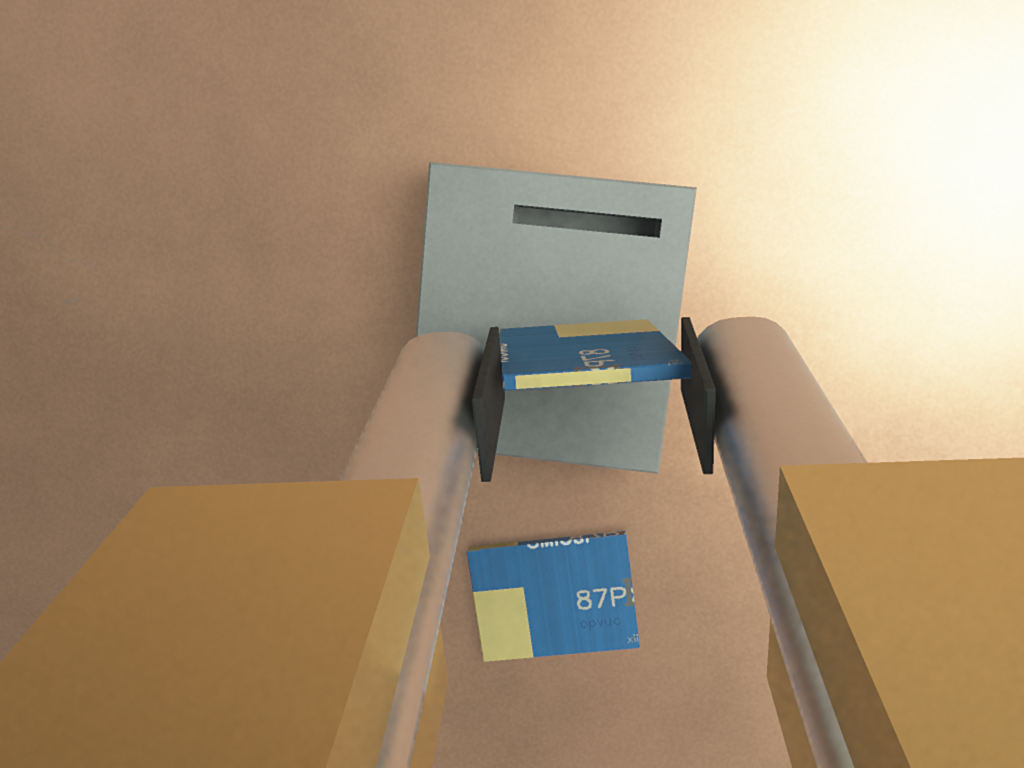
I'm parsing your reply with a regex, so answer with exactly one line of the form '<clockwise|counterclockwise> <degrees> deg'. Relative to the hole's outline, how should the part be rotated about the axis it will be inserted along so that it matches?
clockwise 9.0 deg

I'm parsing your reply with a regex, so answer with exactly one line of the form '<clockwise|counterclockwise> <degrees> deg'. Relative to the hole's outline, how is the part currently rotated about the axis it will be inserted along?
counterclockwise 9.0 deg

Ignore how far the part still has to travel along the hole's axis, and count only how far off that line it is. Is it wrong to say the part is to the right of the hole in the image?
Yes

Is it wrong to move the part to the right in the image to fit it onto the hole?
No

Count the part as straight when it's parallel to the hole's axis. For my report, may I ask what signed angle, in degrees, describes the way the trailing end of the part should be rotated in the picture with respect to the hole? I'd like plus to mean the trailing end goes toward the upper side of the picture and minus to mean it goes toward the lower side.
+4.5°

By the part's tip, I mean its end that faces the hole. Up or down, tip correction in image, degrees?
Down 4.5°

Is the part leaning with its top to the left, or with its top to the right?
Top to the right

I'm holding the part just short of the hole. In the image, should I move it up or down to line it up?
up

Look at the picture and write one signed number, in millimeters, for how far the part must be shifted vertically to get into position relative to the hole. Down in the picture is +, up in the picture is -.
-18 mm

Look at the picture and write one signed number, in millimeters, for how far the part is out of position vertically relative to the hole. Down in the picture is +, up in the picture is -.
+18 mm
